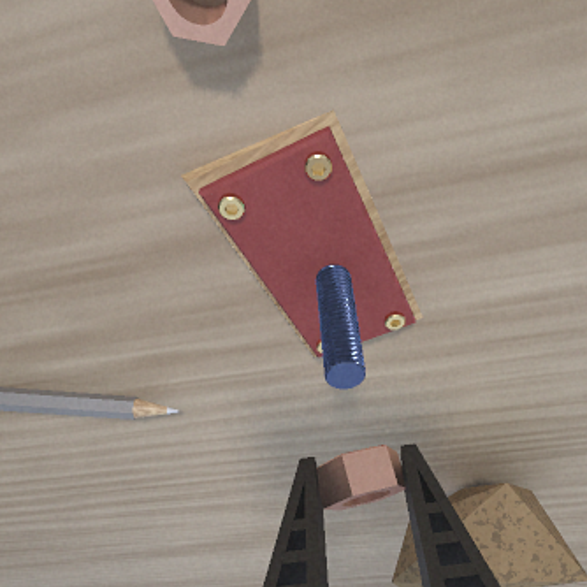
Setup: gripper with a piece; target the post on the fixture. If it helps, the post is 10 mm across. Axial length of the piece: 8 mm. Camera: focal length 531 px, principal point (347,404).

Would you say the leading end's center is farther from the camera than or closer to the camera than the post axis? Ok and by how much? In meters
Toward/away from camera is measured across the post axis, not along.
0.0000 m
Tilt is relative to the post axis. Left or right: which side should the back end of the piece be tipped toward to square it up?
Left
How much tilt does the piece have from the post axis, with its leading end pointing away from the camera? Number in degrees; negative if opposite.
-18.7
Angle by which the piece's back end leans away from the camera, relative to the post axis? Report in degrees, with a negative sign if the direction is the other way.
18.7
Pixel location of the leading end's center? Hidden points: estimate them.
(355,459)
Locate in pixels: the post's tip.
(345,377)
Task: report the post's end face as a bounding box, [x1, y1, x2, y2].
[325, 363, 365, 389]
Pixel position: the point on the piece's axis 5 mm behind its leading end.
(362,482)
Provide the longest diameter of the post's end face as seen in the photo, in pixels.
40 px
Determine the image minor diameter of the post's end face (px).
26 px
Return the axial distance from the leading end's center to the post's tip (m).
0.0228 m
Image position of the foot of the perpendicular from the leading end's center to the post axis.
(355,459)
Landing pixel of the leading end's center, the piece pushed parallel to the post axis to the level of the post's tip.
(345,376)
